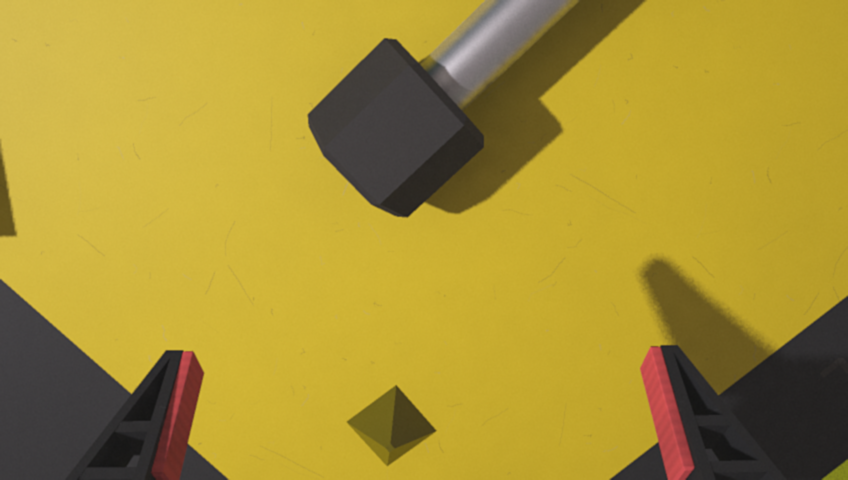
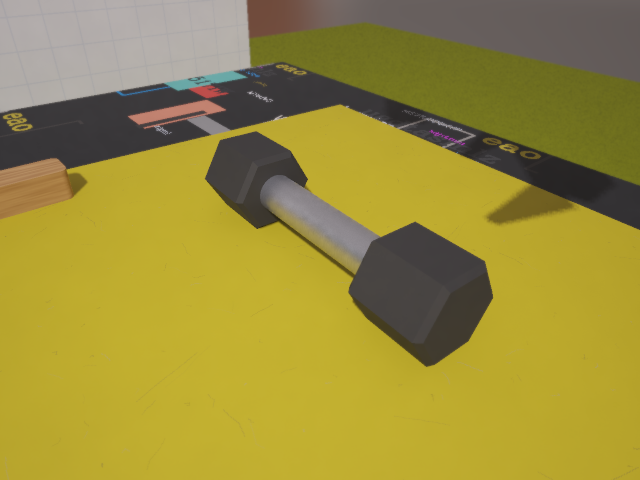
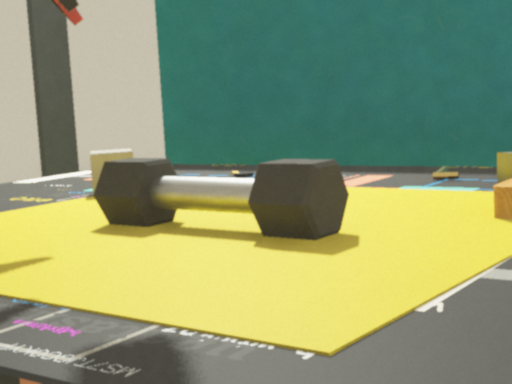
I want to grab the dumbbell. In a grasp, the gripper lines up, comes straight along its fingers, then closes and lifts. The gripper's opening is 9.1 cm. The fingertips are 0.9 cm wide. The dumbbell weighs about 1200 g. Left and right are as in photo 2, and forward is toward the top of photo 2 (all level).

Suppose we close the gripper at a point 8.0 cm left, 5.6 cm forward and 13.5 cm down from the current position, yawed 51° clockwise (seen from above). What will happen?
It's held firmly, and lifts cleanly.
